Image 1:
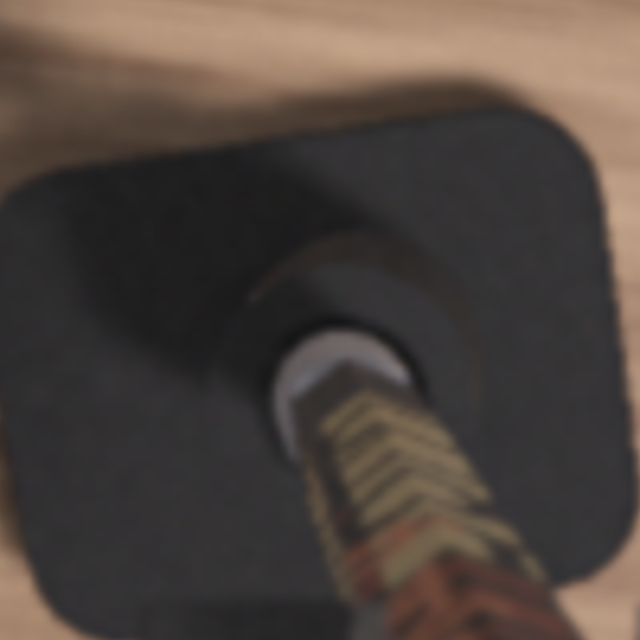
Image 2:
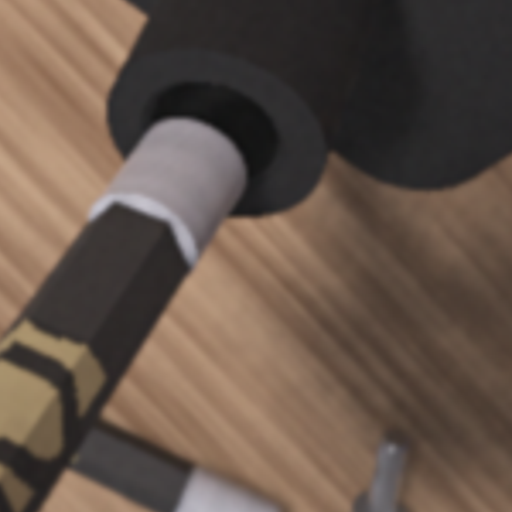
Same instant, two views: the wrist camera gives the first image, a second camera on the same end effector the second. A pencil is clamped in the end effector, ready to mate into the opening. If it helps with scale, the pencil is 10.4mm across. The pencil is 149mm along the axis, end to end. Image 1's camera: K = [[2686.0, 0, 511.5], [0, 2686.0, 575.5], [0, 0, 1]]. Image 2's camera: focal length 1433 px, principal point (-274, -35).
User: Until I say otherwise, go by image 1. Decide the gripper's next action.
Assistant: Tilt the pencil's rear end 8° to the left, pivoting on its leading end. Shift the pencil 0.8 mm toward the bottom of the picture. Then guide it straight in.
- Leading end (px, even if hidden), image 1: (340, 397)
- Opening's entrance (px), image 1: (342, 401)
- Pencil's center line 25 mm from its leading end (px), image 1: (366, 449)
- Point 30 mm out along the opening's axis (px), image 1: (315, 465)
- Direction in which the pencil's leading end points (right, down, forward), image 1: [-0.13, -0.21, 0.97]
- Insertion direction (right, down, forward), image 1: [0.00, -0.21, 0.98]
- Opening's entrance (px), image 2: (211, 136)
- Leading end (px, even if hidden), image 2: (196, 159)
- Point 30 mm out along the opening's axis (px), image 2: (117, 356)
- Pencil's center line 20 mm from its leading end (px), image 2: (113, 280)
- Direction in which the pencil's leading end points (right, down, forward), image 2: [0.59, -0.45, 0.67]
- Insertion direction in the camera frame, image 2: [0.50, -0.55, 0.67]
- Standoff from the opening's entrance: 3.1 mm
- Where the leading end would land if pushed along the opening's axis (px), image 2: (205, 139)
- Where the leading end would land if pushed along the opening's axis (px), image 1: (343, 391)
